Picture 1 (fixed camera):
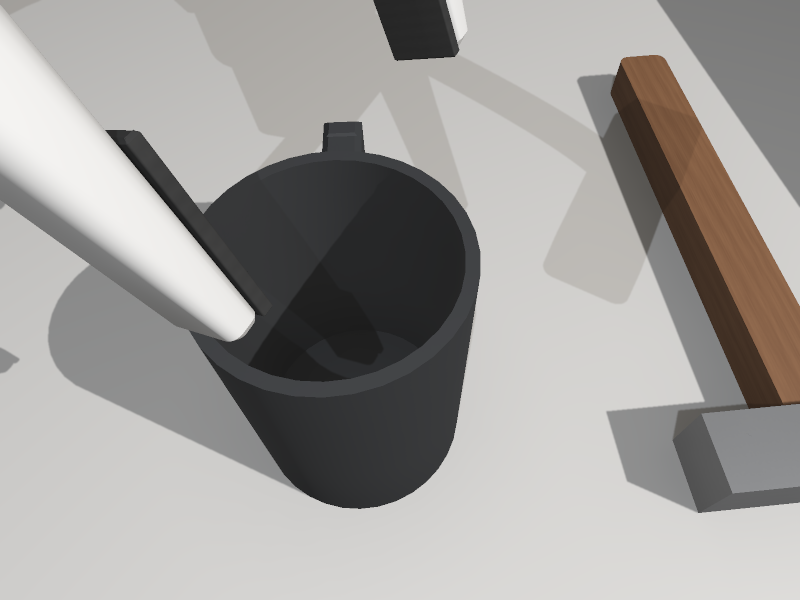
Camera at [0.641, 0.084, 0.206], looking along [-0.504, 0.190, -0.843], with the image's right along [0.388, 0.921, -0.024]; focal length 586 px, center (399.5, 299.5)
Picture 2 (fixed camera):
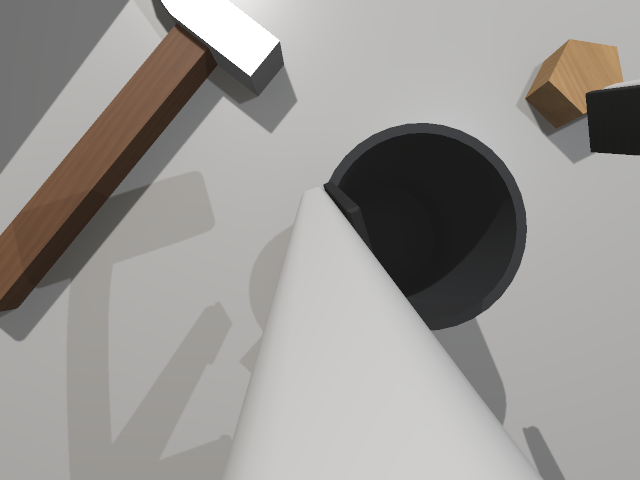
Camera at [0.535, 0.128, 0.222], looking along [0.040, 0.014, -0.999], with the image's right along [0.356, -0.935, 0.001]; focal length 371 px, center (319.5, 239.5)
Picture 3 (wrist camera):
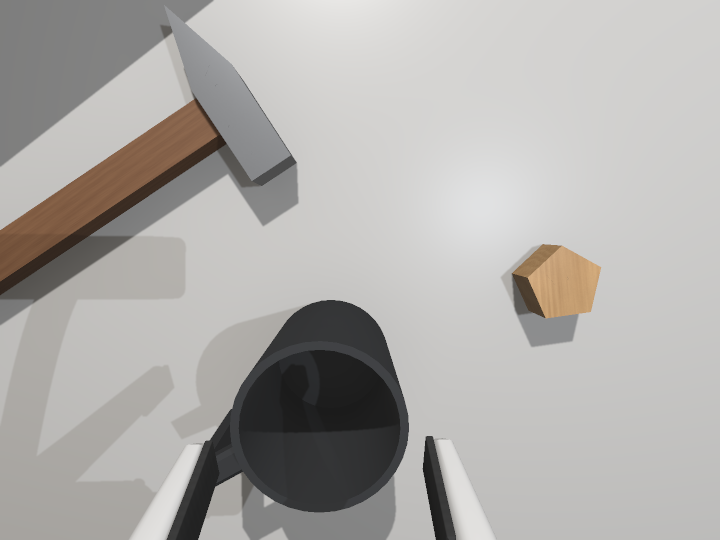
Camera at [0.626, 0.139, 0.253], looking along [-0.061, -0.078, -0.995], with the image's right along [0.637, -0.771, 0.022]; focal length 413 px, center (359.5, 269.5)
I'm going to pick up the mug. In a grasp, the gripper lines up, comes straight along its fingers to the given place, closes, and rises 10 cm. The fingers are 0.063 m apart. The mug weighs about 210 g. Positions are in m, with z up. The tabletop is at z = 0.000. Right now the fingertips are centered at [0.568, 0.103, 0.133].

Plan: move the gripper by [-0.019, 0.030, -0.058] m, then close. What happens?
It's held firmly, and lifts cleanly.
